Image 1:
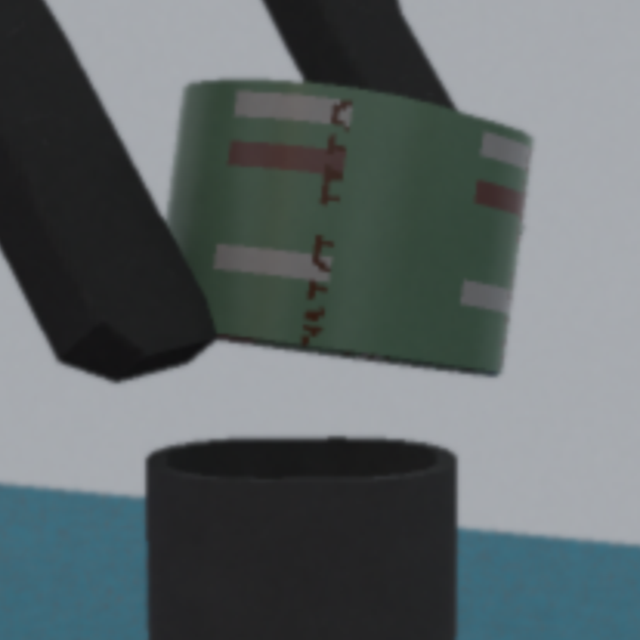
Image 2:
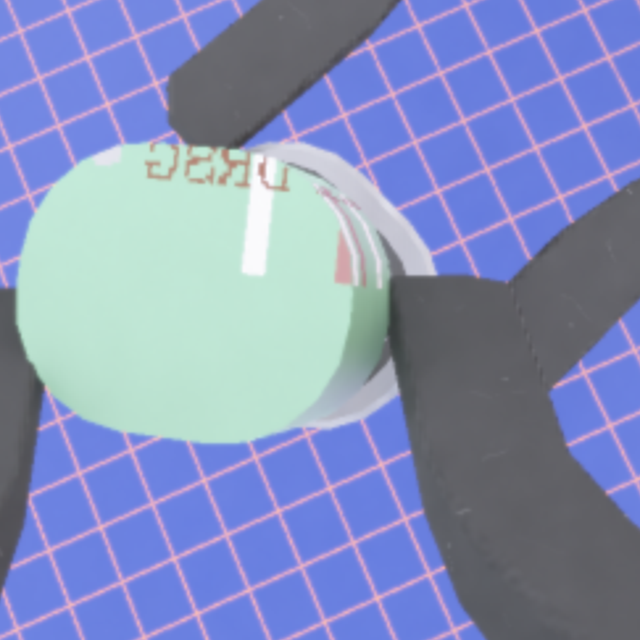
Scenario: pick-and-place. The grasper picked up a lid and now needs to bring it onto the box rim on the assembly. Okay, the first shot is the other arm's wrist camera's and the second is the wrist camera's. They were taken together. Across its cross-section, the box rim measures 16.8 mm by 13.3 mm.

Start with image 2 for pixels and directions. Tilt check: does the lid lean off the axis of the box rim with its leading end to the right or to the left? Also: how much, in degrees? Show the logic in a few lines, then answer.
Leading end at (239, 293)
10 mm back along its center line: (196, 290)
If it were straight, that would be at (227, 293)
The difference has a component of 31.6 px to the left
At about 16.97 px/mm, that's 31.6 / 16.97 = 1.9 mm
Its tail end leans asin(1.9 / 10) = 11° that way, so its leading end points to the right
Answer: 11 deg right
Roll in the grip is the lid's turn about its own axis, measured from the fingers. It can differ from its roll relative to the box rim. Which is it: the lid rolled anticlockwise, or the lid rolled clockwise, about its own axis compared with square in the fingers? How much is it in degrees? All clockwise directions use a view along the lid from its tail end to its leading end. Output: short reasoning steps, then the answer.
Across its leading end, its midline runs from (225, 422) to (253, 167)
Square in the fingers, that would run from (243, 423) to (235, 167)
So it's rolled about 8° clockwise
Answer: 8 deg clockwise
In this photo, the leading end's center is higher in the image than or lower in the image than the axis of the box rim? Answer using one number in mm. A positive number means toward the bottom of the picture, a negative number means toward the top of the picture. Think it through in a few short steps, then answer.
Leading end at (239, 293), box rim at (291, 280)
Gap along the axis ≈ 5.2 mm
Pushed straight on, it lands at (245, 293)
Its miss has a component of 12.7 px toward the bottom of the picture
Scale that way ≈ 14.88 px/mm
Offset = 12.7 / 14.88 = 0.9 mm
Answer: +0.9
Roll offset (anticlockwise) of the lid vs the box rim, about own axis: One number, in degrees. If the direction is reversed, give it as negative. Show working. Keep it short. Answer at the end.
Across its leading end, its midline runs from (225, 422) to (253, 167)
Matched to the box rim, that would run from (150, 381) to (328, 205)
So it's rolled about 40° anticlockwise
Answer: +40
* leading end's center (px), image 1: (328, 355)
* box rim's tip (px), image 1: (301, 457)
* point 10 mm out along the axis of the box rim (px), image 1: (300, 272)
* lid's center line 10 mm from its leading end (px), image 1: (352, 175)
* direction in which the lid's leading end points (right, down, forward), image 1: [-0.13, 0.99, 0.02]
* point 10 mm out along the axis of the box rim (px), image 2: (284, 279)
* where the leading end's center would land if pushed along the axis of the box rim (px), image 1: (328, 448)
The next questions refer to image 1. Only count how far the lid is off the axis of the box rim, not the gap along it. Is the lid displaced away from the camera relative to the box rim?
Yes
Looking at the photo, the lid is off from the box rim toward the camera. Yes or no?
No
